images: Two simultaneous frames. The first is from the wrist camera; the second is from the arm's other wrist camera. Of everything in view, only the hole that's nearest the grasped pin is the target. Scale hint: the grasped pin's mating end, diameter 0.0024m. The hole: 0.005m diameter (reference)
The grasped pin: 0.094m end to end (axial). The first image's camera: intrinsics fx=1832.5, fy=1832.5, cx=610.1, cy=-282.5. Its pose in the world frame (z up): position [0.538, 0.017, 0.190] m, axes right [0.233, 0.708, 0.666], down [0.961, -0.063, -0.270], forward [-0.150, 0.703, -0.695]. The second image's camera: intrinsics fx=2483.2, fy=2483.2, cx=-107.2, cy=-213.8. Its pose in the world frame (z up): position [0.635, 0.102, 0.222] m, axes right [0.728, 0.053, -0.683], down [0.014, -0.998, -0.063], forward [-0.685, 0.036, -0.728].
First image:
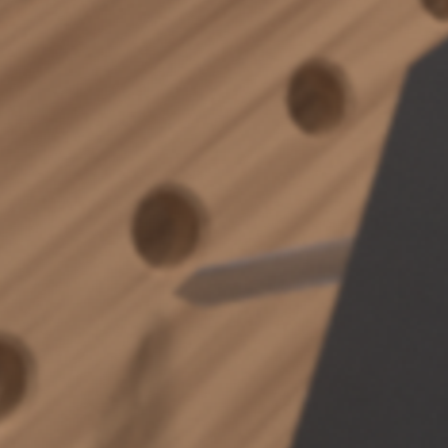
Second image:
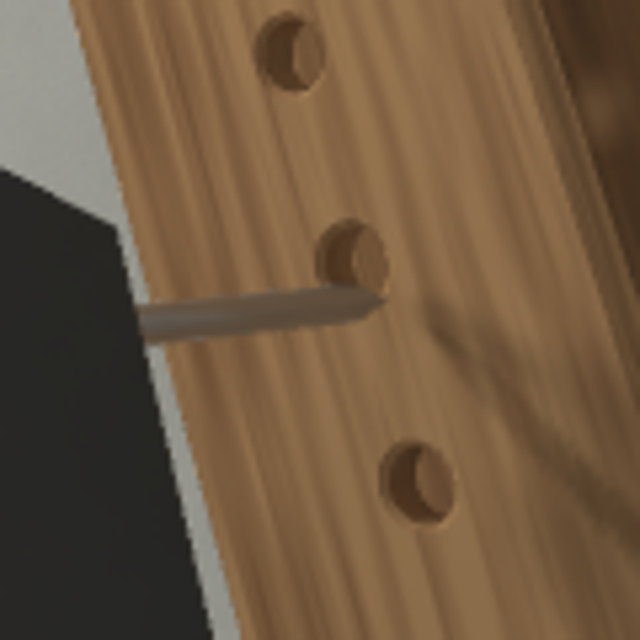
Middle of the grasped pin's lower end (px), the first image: (174,293)
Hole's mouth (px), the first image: (169,229)
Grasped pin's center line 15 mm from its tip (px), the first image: (307,266)
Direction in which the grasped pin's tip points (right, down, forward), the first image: [-0.67, 0.31, 0.67]
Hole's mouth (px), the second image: (352,265)
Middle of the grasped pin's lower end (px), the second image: (385,300)
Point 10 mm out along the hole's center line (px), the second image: (265,278)
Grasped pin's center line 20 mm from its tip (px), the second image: (189,320)
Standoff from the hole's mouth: 1.8 mm
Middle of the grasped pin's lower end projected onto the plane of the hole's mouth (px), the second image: (400,297)
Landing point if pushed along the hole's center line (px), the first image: (160,294)
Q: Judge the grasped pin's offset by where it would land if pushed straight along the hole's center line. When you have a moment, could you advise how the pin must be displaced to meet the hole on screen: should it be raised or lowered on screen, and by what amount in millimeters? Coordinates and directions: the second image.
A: Raised, 2.5 mm
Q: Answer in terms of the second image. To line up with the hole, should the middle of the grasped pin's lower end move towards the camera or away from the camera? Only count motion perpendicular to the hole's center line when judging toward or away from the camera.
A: Away
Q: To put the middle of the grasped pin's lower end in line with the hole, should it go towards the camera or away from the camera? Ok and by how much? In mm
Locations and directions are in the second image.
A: Away, 3.2 mm
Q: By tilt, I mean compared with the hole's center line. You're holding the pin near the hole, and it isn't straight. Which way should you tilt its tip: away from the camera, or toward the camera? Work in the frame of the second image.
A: away
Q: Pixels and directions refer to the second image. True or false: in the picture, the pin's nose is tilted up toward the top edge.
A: False
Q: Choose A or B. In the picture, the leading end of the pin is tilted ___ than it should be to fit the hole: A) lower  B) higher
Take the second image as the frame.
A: A
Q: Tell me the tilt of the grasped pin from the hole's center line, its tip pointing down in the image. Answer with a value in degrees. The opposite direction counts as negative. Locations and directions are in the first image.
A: 3
